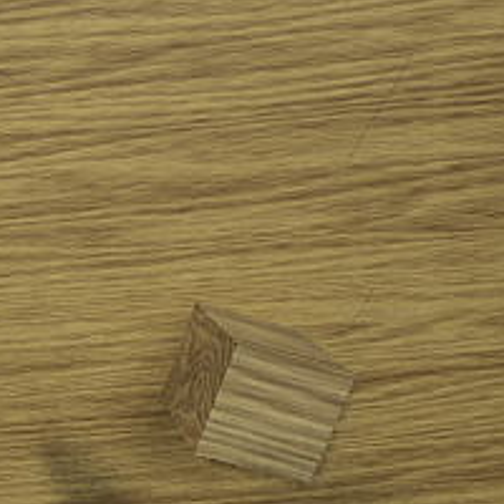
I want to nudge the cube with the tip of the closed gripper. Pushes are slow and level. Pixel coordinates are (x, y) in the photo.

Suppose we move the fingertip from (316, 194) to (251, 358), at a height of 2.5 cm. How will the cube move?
It slides, and turns counterclockwise by about 15° (seen from above).
